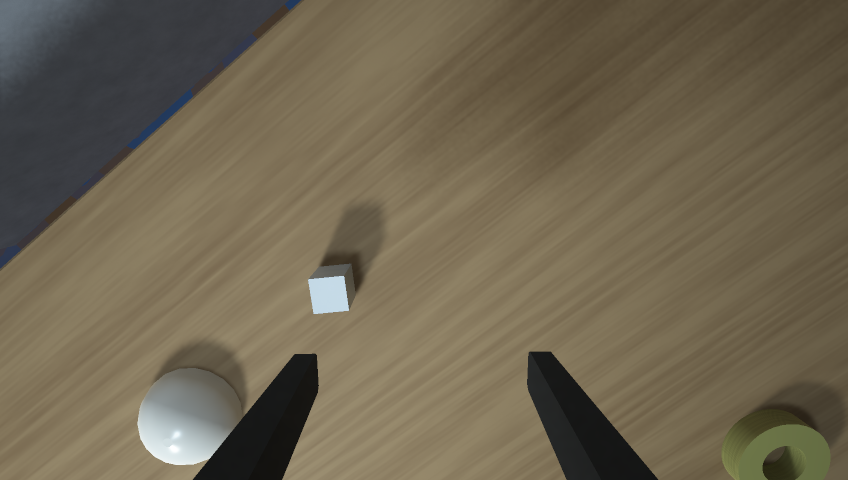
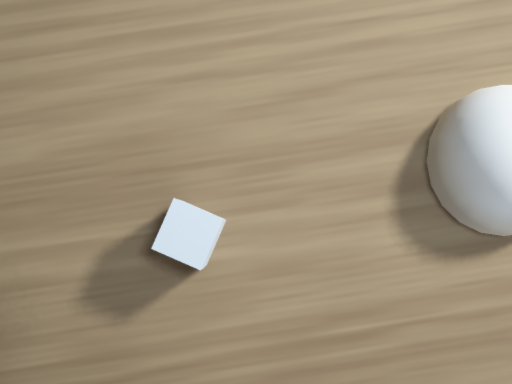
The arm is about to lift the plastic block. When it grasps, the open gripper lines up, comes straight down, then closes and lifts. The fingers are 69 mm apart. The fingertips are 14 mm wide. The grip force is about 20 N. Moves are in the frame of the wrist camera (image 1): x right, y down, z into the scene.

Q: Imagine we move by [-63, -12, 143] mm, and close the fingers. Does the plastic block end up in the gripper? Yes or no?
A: Yes
